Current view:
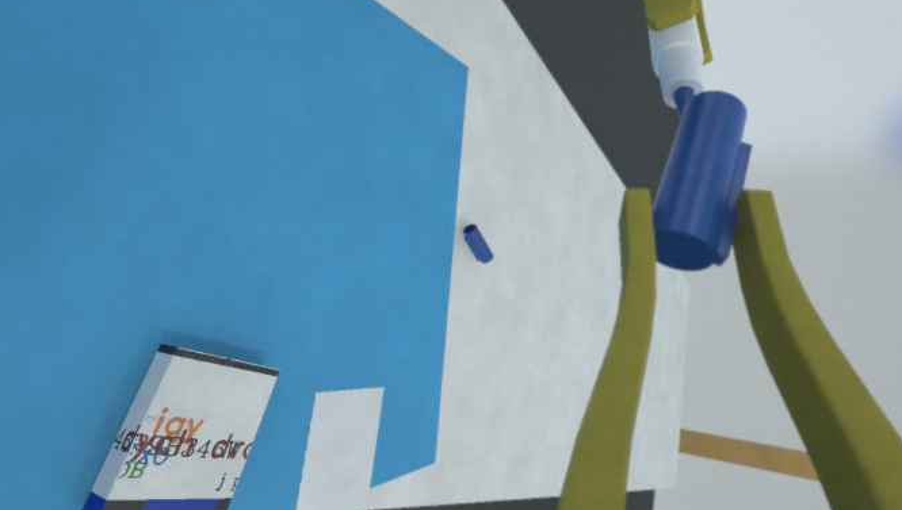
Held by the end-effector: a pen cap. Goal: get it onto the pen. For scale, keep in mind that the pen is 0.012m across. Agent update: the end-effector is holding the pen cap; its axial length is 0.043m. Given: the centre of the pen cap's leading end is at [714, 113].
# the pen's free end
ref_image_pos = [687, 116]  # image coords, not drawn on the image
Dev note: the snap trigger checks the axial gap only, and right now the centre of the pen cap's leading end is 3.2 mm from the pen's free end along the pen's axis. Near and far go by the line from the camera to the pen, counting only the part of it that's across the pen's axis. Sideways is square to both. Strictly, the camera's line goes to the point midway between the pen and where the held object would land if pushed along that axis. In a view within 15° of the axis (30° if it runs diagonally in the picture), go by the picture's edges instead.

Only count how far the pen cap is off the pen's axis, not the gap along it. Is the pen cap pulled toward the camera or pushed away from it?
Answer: pulled
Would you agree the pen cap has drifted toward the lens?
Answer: Yes
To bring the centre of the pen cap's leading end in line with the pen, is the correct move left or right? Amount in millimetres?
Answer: 6.9 mm left
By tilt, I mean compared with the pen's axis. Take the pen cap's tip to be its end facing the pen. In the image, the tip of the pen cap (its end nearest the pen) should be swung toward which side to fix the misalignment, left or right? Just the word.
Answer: left
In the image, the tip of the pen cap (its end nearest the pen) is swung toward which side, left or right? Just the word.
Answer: right
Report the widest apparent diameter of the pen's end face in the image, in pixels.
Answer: 14
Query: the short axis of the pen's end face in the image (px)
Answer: 9
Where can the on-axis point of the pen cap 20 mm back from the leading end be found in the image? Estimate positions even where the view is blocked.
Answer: [699, 170]
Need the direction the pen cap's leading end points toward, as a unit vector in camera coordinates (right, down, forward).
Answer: [0.37, -0.79, 0.49]
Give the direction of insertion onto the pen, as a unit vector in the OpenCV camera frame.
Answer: [0.06, -0.84, 0.54]
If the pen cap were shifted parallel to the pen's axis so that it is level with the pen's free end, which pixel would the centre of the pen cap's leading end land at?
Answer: [713, 104]
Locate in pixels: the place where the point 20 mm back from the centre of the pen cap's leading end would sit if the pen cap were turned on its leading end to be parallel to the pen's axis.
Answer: [727, 174]
